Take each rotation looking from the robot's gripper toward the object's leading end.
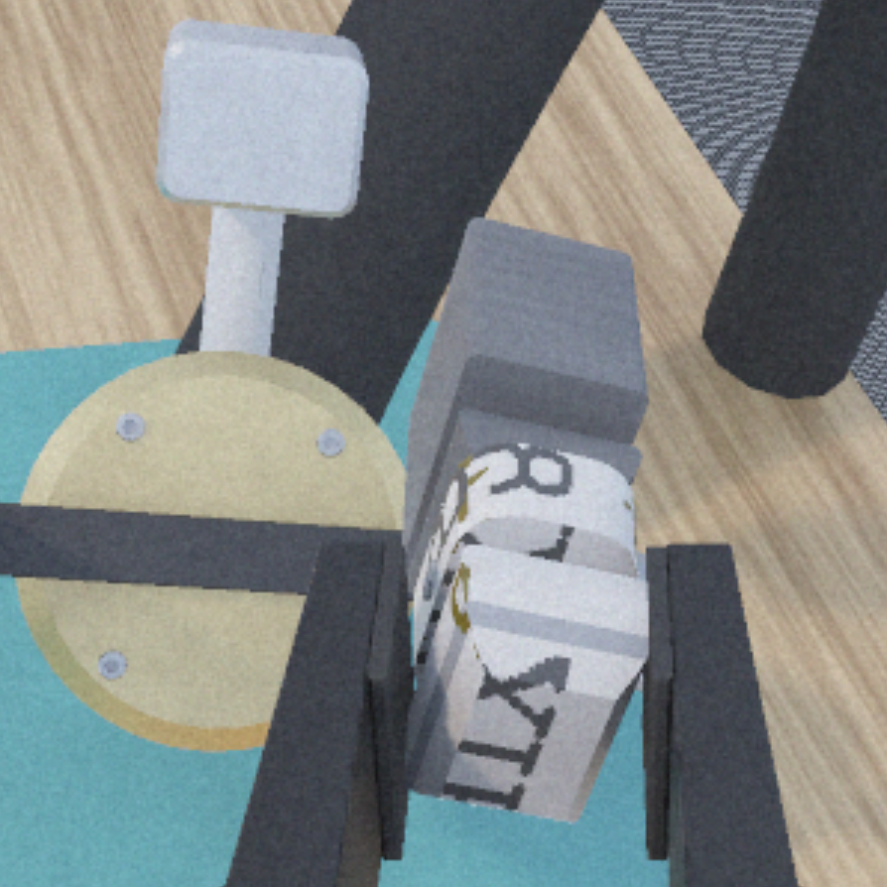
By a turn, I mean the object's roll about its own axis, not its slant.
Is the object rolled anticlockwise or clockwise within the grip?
Clockwise
